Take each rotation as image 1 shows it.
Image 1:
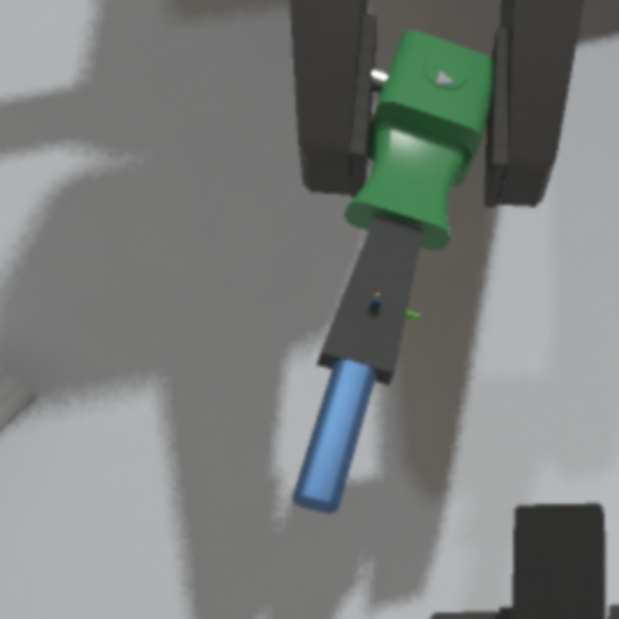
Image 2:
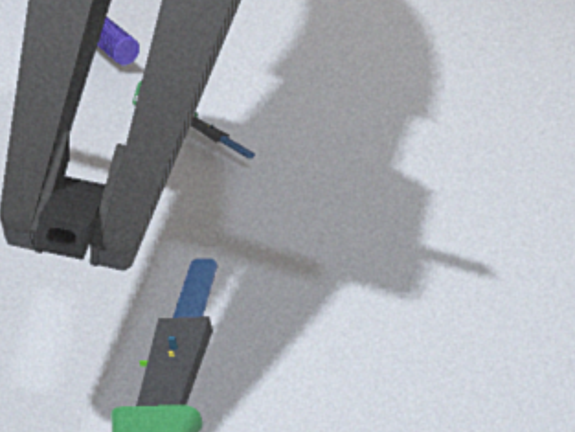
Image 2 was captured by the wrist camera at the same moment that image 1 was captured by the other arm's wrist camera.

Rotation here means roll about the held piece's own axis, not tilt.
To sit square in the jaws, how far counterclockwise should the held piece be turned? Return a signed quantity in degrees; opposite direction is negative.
10.5
